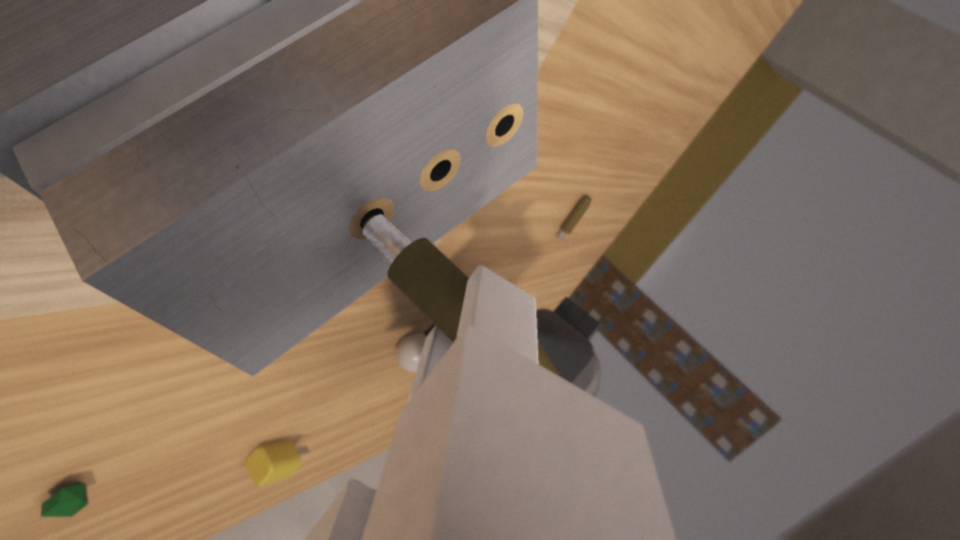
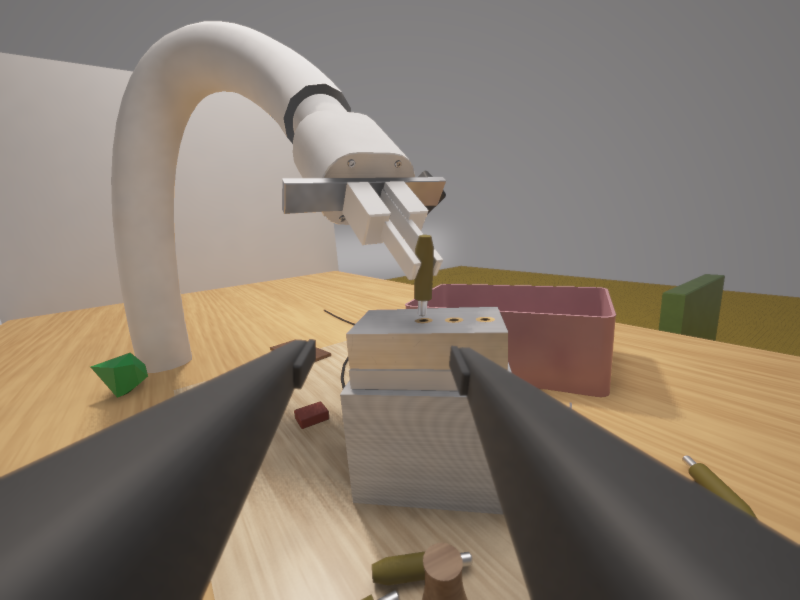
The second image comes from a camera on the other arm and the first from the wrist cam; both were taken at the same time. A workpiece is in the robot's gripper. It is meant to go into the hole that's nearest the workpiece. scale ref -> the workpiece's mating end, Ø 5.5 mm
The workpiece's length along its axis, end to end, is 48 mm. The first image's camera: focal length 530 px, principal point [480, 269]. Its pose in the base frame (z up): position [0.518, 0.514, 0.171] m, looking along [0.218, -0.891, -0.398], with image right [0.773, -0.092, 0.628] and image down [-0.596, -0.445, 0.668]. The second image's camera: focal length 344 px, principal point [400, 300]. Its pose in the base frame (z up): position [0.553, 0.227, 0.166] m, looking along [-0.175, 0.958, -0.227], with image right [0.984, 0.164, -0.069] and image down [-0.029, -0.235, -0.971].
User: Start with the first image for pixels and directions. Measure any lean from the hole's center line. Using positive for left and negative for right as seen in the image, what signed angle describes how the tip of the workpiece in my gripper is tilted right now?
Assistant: 5°

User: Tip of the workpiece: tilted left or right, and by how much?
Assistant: Left by 5°

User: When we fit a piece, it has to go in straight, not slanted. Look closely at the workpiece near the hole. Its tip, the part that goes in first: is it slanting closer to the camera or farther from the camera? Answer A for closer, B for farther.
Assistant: A

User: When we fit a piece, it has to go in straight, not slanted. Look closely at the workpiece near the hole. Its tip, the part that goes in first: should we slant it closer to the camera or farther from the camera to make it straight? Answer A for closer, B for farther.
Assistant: B

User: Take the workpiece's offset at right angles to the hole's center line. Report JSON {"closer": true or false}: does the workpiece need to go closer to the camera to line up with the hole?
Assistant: {"closer": false}

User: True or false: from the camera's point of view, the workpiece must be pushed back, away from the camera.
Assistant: True

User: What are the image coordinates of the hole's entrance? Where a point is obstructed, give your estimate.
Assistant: [372, 218]

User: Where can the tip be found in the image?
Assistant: [370, 222]

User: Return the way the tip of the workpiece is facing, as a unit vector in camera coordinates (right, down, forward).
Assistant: [-0.71, -0.66, 0.25]

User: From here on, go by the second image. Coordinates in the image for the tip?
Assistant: [422, 315]

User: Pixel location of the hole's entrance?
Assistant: [423, 320]

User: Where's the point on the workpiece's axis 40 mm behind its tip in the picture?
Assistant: [424, 249]

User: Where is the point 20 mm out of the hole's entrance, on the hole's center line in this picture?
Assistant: [421, 287]

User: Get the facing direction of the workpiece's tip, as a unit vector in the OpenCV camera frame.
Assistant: [-0.01, 0.93, 0.37]

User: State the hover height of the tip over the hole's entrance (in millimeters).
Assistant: 3 mm

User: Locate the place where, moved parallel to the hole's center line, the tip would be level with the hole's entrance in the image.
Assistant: [422, 319]

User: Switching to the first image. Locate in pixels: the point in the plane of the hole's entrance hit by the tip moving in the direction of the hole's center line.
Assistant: [363, 214]
